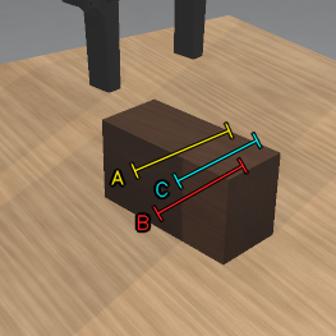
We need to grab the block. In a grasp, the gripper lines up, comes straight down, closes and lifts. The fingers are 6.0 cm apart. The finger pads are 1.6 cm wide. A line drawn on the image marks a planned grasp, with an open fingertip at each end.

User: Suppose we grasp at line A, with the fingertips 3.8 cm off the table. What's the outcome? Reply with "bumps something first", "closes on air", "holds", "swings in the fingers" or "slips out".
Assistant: holds
